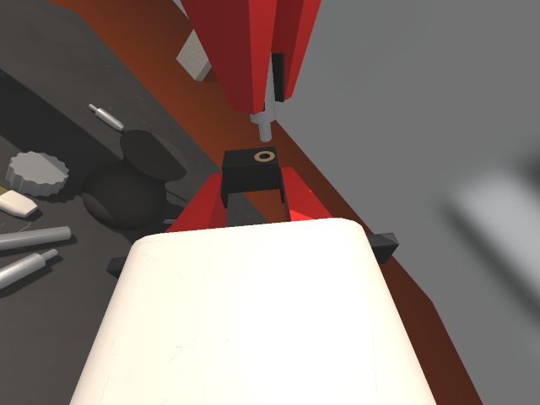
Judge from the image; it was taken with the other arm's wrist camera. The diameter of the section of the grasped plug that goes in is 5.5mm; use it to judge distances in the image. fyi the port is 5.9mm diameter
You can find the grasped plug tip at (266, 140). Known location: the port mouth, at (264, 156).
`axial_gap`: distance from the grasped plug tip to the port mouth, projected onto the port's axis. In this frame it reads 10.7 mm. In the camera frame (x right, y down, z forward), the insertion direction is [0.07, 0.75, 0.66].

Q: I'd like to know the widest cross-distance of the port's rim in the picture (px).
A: 11 px
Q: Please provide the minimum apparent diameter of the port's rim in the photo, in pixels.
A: 6 px
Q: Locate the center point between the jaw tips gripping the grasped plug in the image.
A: (264, 104)
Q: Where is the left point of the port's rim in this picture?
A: (259, 156)
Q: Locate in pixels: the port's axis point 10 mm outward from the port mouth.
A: (262, 138)
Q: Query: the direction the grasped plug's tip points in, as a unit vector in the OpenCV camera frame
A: [0.10, 0.72, 0.69]
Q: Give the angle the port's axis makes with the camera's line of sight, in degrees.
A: 61°
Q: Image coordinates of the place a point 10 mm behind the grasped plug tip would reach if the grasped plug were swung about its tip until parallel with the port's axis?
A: (264, 119)
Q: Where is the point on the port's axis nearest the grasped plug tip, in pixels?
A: (262, 137)
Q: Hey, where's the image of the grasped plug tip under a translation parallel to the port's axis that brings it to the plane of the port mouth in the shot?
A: (267, 159)
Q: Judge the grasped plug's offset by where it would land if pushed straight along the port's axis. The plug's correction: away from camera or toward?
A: Away from the camera.
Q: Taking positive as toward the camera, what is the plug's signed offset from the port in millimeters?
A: +3.9 mm
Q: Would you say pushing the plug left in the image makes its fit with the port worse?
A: No
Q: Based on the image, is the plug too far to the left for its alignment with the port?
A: No
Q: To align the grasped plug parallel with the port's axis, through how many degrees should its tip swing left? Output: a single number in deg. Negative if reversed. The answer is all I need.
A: 2
